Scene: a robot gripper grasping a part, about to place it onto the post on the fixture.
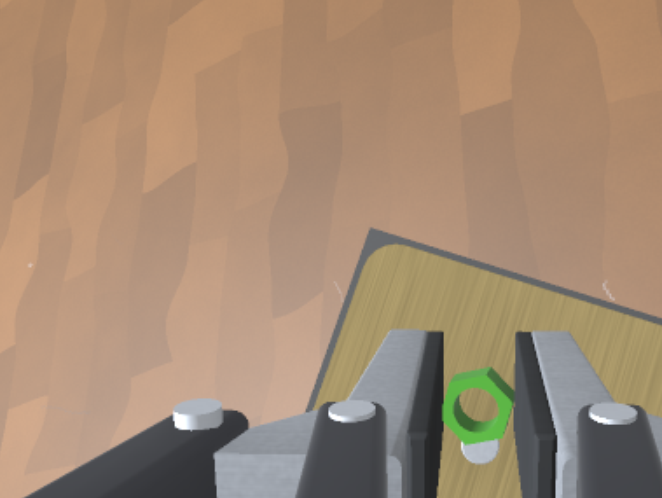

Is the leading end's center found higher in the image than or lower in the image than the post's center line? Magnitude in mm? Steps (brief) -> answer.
Leading end at (481, 400), post at (480, 444)
Gap along the axis ≈ 2.0 mm
Pushed straight on, it lands at (481, 400)
Its miss has a component of 44.0 px up in the image
Scale that way ≈ 6.66 px/mm
Offset = 44.0 / 6.66 = 6.6 mm
=> higher, 6.6 mm
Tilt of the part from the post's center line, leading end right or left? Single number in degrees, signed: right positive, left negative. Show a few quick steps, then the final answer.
Leading end at (481, 400)
10 mm back along its center line: (470, 420)
If it were straight, that would be at (482, 397)
The difference has a component of 12.1 px left
At about 7.22 px/mm, that's 12.1 / 7.22 = 1.7 mm
Its back end leans asin(1.7 / 10) = 10° that way, so its leading end points right
=> 10
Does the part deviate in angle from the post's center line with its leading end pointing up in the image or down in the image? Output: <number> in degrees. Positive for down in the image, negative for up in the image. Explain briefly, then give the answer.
Leading end at (481, 400)
10 mm back along its center line: (470, 420)
If it were straight, that would be at (482, 397)
The difference has a component of 23.3 px down in the image
At about 7.31 px/mm, that's 23.3 / 7.31 = 3.2 mm
Its back end leans asin(3.2 / 10) = 19° that way, so its leading end points up in the image
=> -19
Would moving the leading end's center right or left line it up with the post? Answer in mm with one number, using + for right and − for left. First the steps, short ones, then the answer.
Leading end at (481, 400), post at (480, 444)
Gap along the axis ≈ 2.0 mm
Pushed straight on, it lands at (481, 400)
Its miss has a component of 1.1 px right
Scale that way ≈ 6.57 px/mm
Offset = 1.1 / 6.57 = 0.2 mm
=> -0.2
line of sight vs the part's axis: 19°
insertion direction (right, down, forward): [0.02, 0.18, 0.98]
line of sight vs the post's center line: 1°
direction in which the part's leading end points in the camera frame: [0.18, -0.15, 0.97]
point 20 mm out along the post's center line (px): (481, 447)
